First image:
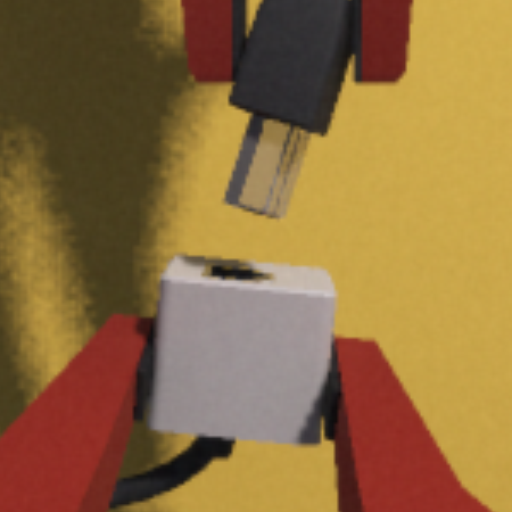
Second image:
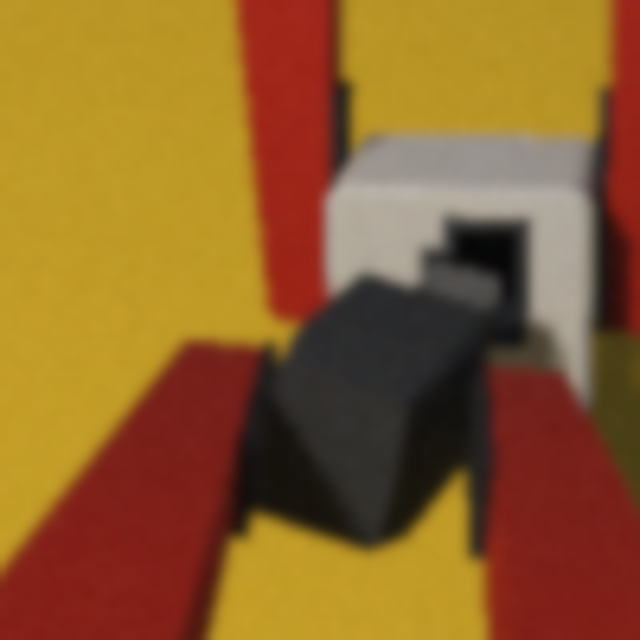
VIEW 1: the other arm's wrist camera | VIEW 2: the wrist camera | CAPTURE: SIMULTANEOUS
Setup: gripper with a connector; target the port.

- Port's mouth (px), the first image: [232, 273]
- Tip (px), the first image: [249, 209]
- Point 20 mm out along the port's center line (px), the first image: [244, 151]
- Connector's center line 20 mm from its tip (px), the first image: [287, 91]
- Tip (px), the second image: [458, 322]
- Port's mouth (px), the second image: [485, 282]
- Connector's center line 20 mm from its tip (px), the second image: [393, 391]
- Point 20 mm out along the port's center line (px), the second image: [468, 343]
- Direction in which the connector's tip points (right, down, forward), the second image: [0.36, -0.21, 0.91]
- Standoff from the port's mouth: 10.6 mm
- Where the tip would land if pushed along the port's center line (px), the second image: [468, 291]
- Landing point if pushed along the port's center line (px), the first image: [243, 273]
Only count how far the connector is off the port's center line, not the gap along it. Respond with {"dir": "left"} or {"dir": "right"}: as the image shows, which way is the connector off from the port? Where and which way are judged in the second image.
{"dir": "left"}
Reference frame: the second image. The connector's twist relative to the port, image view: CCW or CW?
CW
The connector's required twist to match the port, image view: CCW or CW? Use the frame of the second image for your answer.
CCW
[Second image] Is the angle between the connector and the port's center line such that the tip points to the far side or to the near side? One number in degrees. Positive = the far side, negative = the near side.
-5
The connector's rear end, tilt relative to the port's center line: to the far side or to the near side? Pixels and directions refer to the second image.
Far side
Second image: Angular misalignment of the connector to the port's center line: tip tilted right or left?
Right
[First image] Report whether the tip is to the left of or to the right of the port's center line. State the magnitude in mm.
1.8 mm right
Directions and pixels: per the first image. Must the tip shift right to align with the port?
No
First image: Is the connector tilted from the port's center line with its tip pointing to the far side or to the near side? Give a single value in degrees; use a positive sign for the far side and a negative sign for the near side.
-1
